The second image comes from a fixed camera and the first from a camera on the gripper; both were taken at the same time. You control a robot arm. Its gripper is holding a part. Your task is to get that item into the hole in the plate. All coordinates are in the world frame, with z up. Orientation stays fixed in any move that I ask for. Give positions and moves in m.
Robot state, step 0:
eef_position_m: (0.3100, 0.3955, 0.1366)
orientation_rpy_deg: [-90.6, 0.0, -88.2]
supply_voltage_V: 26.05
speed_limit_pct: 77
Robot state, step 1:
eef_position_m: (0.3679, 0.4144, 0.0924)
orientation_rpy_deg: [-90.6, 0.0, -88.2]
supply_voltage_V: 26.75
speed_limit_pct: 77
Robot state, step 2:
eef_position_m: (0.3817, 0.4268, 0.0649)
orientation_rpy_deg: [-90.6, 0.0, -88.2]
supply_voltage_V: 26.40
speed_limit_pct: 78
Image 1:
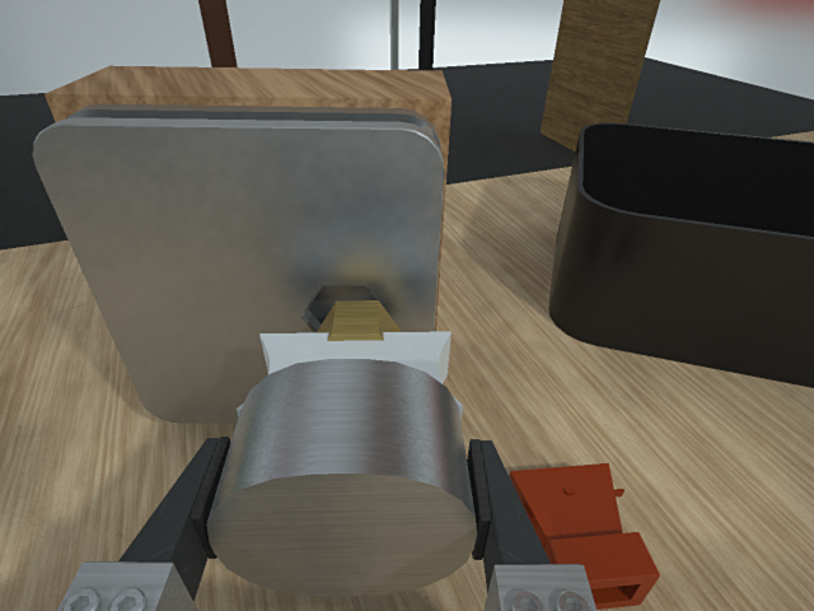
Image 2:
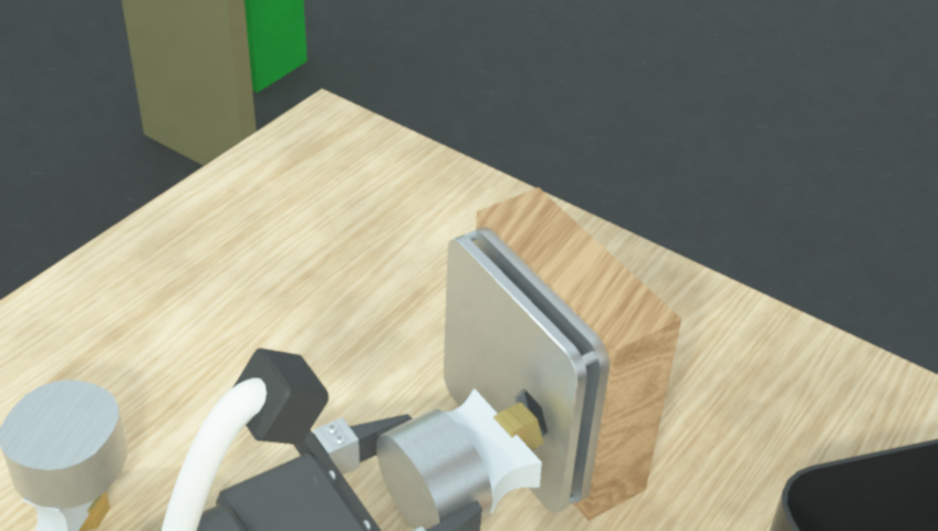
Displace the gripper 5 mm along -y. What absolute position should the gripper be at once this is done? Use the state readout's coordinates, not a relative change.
(0.3817, 0.4218, 0.0649)
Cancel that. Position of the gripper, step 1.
(0.3679, 0.4144, 0.0924)
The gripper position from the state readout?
(0.3817, 0.4268, 0.0649)
